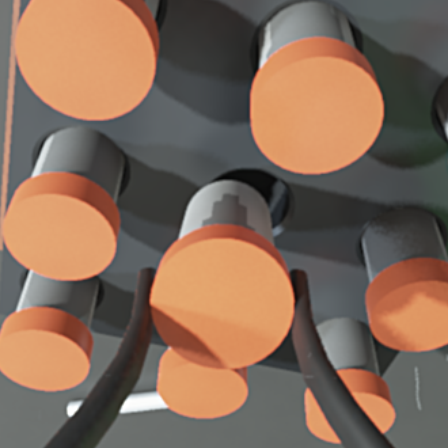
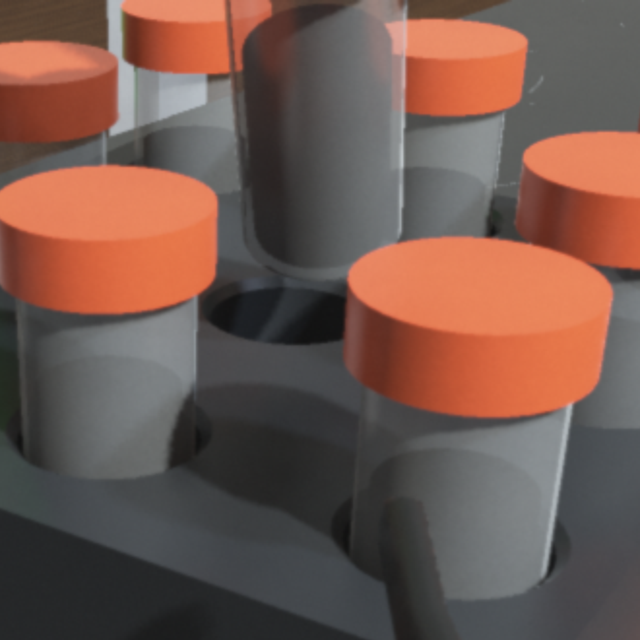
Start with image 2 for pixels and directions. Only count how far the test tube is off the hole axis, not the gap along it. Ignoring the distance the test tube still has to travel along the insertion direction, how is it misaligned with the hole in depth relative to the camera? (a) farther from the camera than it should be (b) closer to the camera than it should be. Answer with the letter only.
b
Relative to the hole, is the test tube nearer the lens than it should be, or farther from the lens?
Nearer
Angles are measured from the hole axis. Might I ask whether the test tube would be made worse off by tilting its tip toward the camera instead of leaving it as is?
No
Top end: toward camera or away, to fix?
away
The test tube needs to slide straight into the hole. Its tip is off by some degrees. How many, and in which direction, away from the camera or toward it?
21.2 degrees, away from the camera.
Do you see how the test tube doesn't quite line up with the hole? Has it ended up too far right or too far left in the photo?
It's ended up too far right.
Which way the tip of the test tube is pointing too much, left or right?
It points too much to the right.
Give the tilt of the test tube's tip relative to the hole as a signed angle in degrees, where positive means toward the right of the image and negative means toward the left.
+3.9°
